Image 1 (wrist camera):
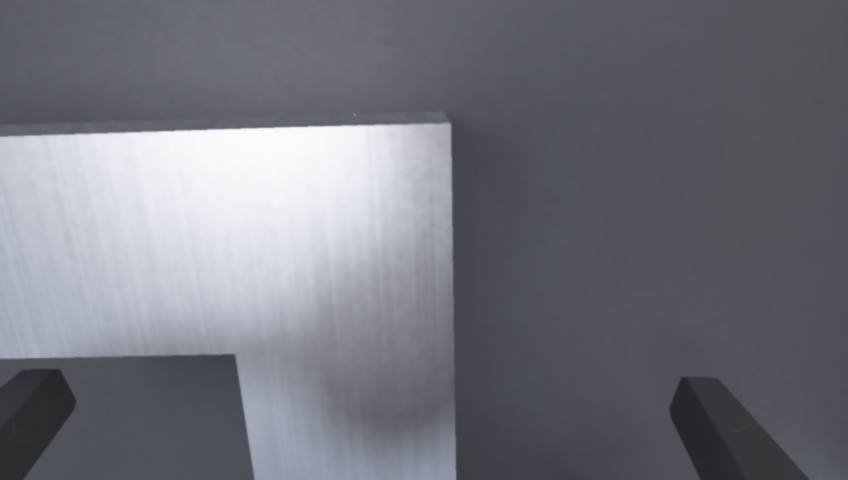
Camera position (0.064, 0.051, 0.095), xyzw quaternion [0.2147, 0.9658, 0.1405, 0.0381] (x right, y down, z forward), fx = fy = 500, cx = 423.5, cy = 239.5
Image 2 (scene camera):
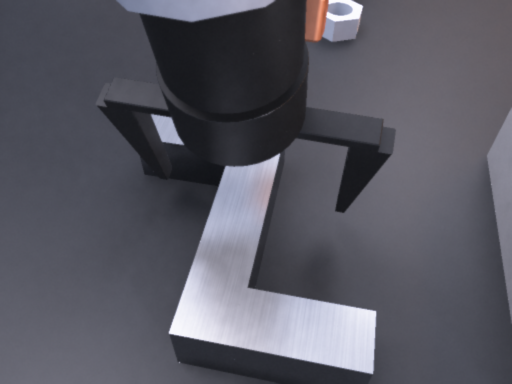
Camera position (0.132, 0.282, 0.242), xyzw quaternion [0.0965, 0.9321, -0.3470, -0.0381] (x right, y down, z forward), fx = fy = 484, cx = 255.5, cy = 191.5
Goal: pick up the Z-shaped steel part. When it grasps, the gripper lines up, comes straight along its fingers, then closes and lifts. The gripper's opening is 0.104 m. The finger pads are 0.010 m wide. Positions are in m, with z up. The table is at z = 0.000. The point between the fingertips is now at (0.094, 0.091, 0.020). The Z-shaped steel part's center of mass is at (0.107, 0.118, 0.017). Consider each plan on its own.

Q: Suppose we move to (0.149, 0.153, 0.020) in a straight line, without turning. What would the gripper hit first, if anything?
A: The Z-shaped steel part

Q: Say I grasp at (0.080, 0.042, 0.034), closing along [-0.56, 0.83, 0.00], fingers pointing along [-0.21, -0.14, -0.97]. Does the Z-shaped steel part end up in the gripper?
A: No.

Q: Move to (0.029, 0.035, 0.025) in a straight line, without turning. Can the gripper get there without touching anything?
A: No.
